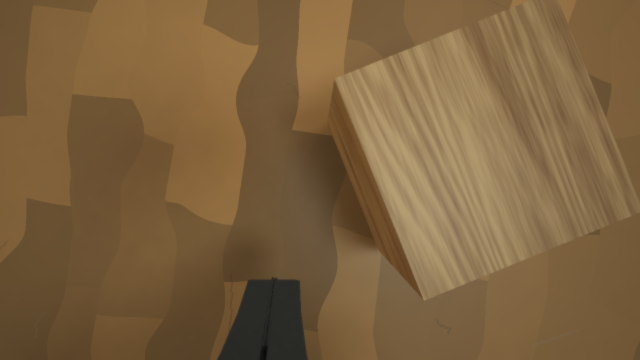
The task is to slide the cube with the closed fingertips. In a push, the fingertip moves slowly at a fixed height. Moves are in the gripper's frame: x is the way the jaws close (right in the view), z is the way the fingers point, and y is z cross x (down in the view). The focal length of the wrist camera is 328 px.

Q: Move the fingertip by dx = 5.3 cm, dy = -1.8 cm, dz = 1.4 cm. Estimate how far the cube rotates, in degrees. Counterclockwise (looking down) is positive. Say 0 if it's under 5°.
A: 22
